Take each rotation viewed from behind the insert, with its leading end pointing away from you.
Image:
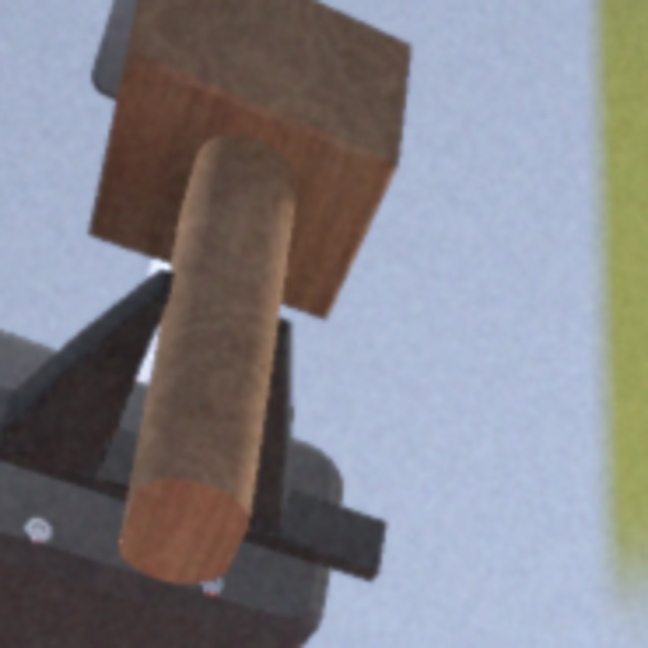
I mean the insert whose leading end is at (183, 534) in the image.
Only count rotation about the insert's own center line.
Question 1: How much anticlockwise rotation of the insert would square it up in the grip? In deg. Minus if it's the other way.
3
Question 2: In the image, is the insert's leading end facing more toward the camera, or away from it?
Toward
